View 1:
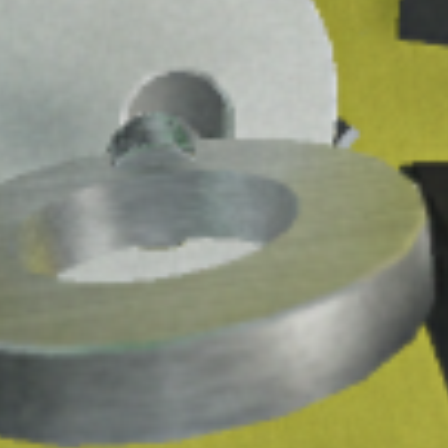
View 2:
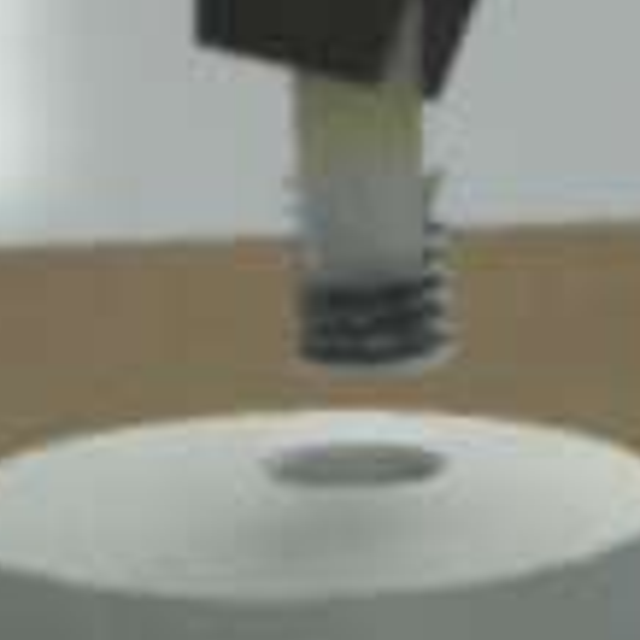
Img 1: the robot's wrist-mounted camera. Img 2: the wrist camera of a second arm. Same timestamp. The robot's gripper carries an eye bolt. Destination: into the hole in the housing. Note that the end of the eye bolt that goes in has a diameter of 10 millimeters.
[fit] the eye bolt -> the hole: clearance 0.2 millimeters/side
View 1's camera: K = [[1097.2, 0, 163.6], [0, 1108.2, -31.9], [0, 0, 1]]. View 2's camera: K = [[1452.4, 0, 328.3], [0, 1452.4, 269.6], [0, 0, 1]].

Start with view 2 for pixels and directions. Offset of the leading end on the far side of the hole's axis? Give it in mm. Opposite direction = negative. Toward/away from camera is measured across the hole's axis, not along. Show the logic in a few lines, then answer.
View 2: leading end at [371, 363], hole at [352, 464]
View 1: leading end at [155, 159], hole at [178, 123]
Let g be the gap along the axis, d the offset away from view 2's camera, and s the offset to the right in view 2
s ≈ 1.3 mm
In view 2 it looks 5.9 mm out along the axis: 0.97 g + 0.23 d = 5.9
In view 1 it looks -2.6 mm across the axis (right is positive): 1.0 d + 0.04 s = -2.6
Solving: g = 6.7 mm, d = -2.7 mm
Answer: -2.7

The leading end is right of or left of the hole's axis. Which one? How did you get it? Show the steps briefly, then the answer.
Leading end at [371, 363], hole at [352, 464]
Gap along the axis ≈ 6.7 mm
Pushed straight in, it lands at [373, 473]
Its miss has a component of 21.1 px right
Scale that way ≈ 16.44 px/mm
Offset = 21.1 / 16.44 = 1.3 mm
Answer: Right

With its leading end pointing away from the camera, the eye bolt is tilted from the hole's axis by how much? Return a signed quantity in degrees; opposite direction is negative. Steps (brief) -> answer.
If it were straight, the eye bolt would be seen about 81° from end-on
It's seen about 81° from end-on
Its back end leans 81 - 81 = 0°
Answer: 0

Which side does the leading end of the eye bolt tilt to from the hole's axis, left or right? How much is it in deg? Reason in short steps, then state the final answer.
Leading end at [371, 363]
10 mm back along its center line: [364, 195]
If it were straight, that would be at [367, 195]
The difference has a component of 2.4 px left
At about 17.01 px/mm, that's 2.4 / 17.01 = 0.1 mm
Its back end leans asin(0.1 / 10) = 1° that way, so its leading end points right
Answer: Right, 1 degree
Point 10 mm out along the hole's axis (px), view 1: [181, 153]
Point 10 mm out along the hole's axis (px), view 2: [348, 303]
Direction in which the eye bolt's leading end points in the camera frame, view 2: [0.04, 0.99, 0.10]
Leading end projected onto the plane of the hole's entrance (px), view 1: [155, 139]

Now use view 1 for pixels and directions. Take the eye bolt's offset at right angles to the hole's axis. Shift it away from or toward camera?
Toward

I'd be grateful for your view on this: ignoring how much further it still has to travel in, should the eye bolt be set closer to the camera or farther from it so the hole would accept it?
closer

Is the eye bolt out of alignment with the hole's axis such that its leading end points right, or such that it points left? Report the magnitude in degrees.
0 degrees
